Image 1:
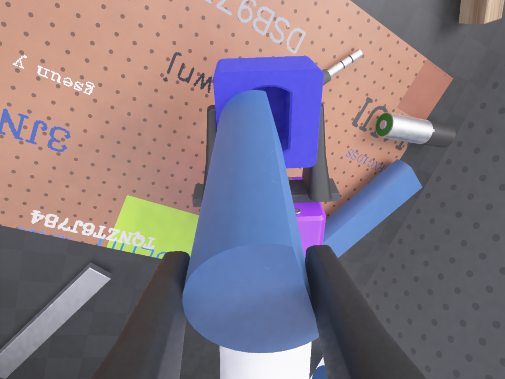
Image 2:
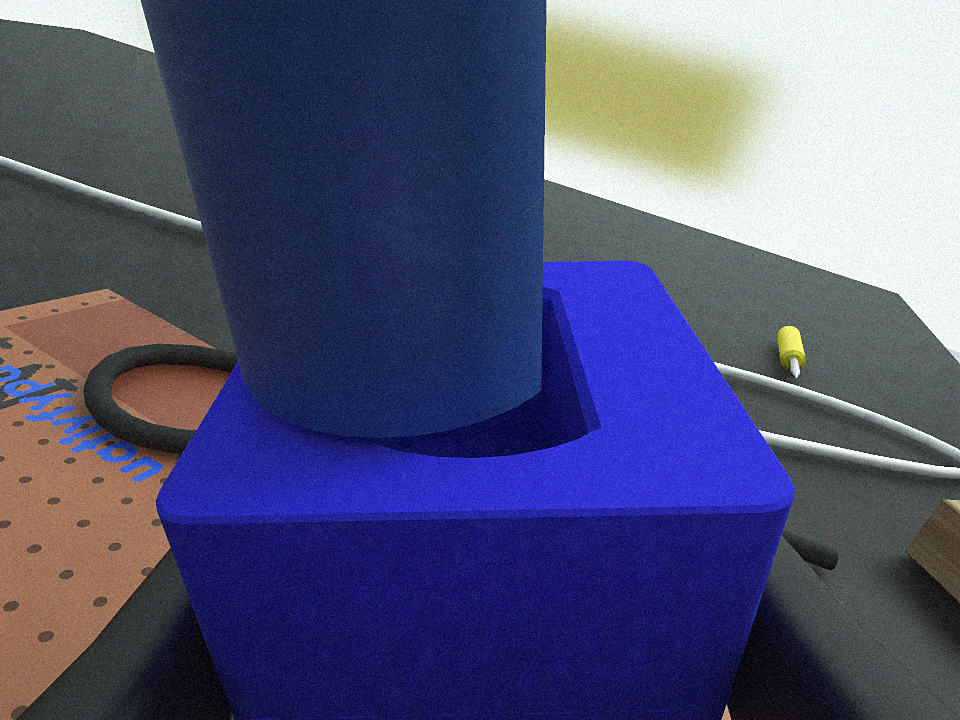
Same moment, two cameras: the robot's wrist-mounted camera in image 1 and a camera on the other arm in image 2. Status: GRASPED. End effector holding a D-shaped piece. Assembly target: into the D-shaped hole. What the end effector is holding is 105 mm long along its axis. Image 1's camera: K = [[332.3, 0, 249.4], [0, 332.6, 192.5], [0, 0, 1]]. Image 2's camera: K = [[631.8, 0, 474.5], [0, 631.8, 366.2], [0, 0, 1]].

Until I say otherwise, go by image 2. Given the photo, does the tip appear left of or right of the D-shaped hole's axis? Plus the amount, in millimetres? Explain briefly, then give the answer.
Tip at (408, 340), D-shaped hole at (472, 348)
Gap along the axis ≈ 1.2 mm
Pushed straight in, it lands at (408, 350)
Its miss has a component of 64.0 px left
Scale that way ≈ 9.35 px/mm
Offset = 64.0 / 9.35 = 6.8 mm
Answer: 6.8 mm left

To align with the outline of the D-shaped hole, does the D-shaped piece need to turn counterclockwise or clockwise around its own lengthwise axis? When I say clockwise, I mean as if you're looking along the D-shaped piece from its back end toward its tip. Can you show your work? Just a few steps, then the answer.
Across its tip, its midline runs from (279, 363) to (525, 320)
Matched to the D-shaped hole, that would run from (283, 346) to (532, 335)
So it's rolled about 16° counterclockwise
Answer: Clockwise

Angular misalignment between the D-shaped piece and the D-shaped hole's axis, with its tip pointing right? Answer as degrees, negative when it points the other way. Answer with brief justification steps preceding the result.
Tip at (408, 340)
30 mm back along its center line: (372, 17)
If it were straight, that would be at (382, 17)
The difference has a component of 9.9 px left
At about 12.33 px/mm, that's 9.9 / 12.33 = 0.8 mm
Its back end leans asin(0.8 / 30) = 2° that way, so its tip points right
Answer: 2
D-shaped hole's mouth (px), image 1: (268, 123)
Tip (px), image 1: (254, 125)
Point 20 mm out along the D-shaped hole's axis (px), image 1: (272, 140)
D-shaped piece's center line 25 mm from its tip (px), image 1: (255, 147)
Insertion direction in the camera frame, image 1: [-0.03, -0.53, 0.85]
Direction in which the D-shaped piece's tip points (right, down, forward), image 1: [-0.01, -0.53, 0.85]
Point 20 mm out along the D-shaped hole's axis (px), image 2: (469, 156)
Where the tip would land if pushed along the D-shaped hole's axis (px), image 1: (254, 124)

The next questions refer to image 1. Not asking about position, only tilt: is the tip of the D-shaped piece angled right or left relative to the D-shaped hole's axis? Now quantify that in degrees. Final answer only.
1 degree right

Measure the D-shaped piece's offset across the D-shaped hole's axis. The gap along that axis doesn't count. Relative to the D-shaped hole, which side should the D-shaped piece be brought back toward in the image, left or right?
Right
